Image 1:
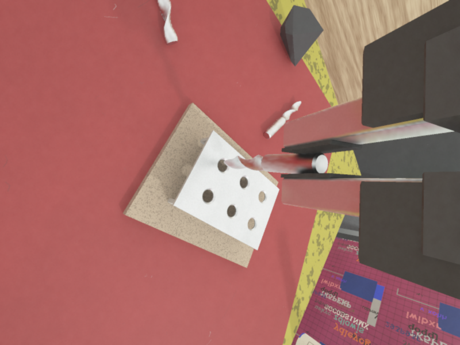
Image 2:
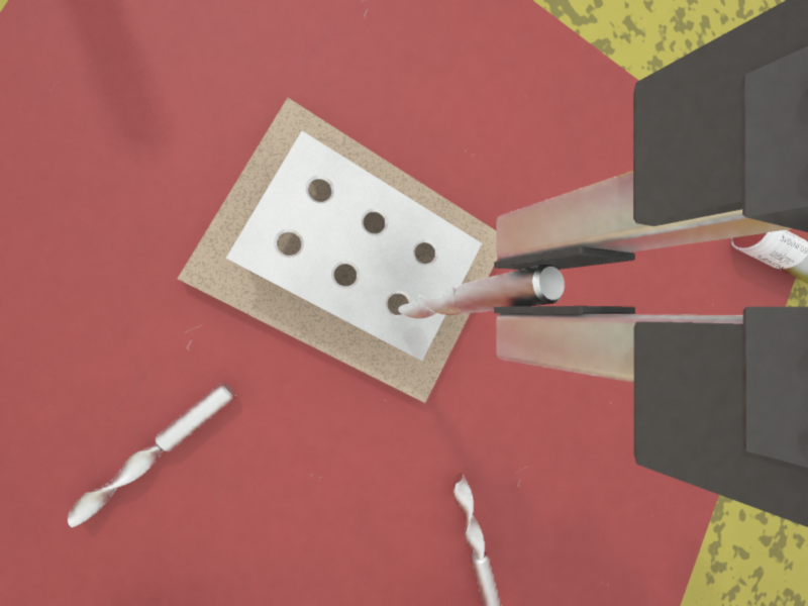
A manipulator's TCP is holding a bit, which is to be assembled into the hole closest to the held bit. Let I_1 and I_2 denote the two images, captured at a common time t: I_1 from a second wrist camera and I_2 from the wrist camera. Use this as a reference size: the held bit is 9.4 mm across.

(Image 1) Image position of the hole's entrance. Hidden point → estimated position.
(223, 165)
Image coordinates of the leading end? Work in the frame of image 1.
(229, 162)
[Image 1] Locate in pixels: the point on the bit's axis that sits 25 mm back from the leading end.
(248, 162)
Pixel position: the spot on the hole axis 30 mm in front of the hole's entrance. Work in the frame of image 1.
(251, 164)
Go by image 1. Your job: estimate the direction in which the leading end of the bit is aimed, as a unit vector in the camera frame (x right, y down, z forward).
[-0.48, -0.07, 0.87]
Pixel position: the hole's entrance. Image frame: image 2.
(398, 304)
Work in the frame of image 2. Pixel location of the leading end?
(408, 308)
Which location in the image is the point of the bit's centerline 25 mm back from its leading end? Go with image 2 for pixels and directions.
(437, 303)
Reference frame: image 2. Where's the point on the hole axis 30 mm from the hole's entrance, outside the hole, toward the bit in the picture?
(416, 302)
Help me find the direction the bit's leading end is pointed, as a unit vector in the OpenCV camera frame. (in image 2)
[-0.41, 0.08, 0.91]
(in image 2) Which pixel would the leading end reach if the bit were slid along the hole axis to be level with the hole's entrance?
(403, 308)
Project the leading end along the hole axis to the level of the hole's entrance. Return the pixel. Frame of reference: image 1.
(221, 162)
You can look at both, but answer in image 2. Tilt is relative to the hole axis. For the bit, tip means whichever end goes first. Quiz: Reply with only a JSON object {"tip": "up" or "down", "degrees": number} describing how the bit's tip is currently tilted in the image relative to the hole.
{"tip": "down", "degrees": 4}
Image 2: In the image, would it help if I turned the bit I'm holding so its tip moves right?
Yes
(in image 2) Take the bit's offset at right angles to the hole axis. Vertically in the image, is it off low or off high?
Low
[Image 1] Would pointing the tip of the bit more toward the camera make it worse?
No
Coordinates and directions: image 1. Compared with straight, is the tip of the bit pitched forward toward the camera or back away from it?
The tip is pitched back away from the camera.
